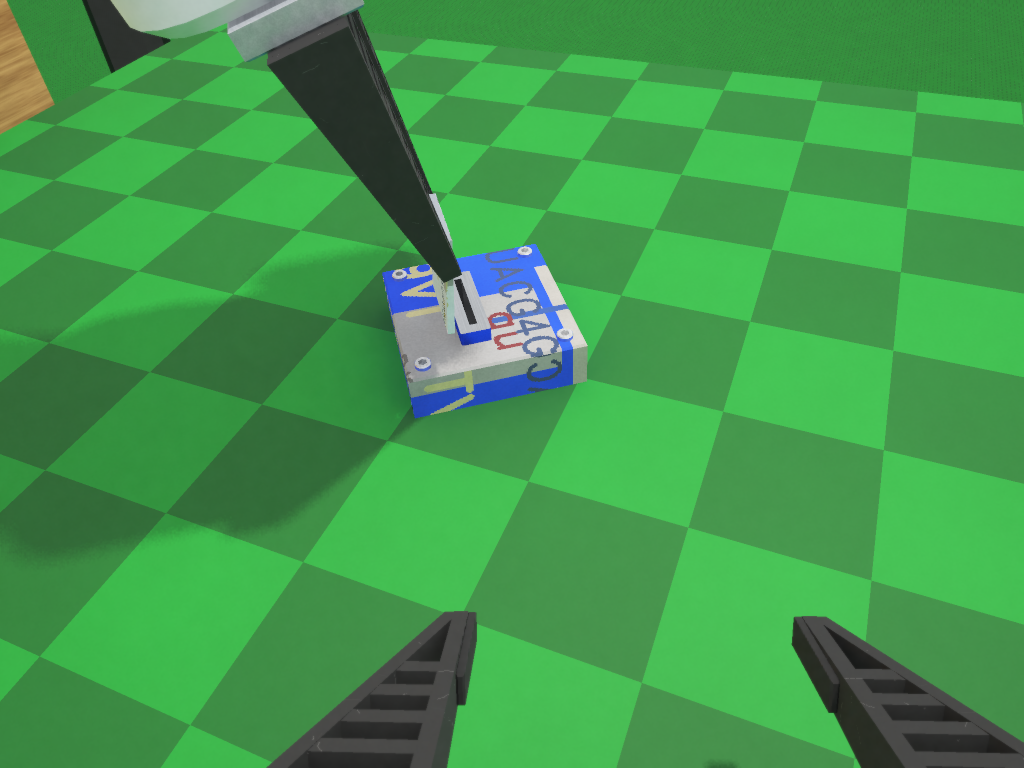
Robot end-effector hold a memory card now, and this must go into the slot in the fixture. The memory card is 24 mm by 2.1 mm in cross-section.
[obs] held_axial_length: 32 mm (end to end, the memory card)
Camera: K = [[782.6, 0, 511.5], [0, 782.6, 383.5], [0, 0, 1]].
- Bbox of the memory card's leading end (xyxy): [432, 284, 455, 334]
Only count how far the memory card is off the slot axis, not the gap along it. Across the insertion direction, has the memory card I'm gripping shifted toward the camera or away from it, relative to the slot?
It has shifted toward the camera.
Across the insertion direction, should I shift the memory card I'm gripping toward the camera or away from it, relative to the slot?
I should shift it away from the camera.
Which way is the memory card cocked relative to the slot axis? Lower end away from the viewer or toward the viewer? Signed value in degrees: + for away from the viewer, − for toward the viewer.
1
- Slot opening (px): (465, 300)
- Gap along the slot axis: 6.8 mm
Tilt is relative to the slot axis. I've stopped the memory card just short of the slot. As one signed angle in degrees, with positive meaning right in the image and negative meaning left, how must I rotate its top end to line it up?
-4°
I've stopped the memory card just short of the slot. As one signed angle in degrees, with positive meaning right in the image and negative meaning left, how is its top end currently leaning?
4°
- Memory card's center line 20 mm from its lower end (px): (441, 253)
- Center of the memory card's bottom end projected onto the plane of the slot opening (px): (446, 326)
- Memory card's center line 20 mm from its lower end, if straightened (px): (436, 252)
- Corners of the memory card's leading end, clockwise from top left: (432, 285), (439, 284), (455, 333), (447, 334)
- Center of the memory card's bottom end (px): (443, 308)
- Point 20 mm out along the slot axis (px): (459, 247)
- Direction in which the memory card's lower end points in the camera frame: [-0.03, 0.72, 0.70]
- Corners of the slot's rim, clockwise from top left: (453, 279), (461, 278), (477, 323), (469, 324)
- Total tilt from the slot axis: 4°
